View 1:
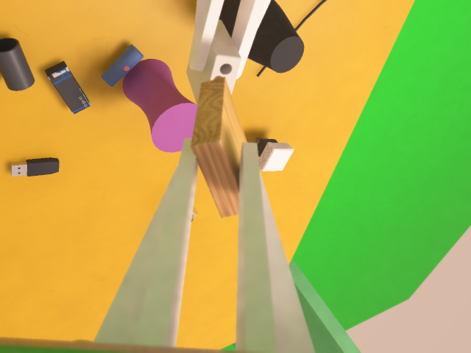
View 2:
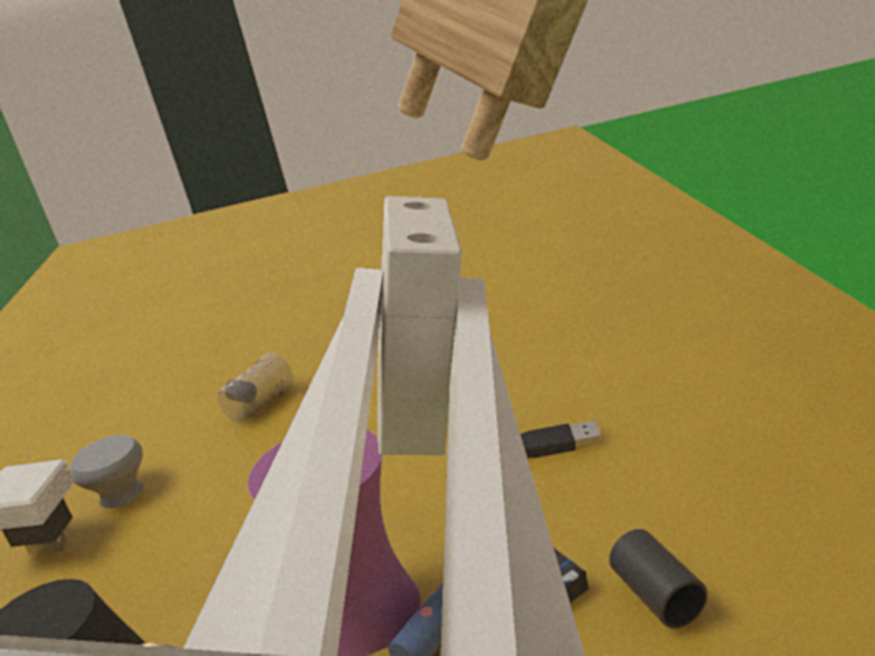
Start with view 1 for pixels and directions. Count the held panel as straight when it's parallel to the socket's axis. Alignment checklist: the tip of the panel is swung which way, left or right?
right

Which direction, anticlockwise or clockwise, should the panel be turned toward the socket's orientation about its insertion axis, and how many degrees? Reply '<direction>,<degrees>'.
clockwise,32

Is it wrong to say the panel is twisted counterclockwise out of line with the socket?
No

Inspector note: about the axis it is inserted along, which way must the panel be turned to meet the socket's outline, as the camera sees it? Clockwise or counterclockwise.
clockwise

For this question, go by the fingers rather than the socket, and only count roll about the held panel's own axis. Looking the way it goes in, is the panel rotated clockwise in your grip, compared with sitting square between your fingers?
No

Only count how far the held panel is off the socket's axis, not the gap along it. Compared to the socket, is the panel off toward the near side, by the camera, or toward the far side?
Toward the near side, 3.8 mm.

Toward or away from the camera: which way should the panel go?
Away from the camera

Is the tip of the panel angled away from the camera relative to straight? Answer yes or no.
yes
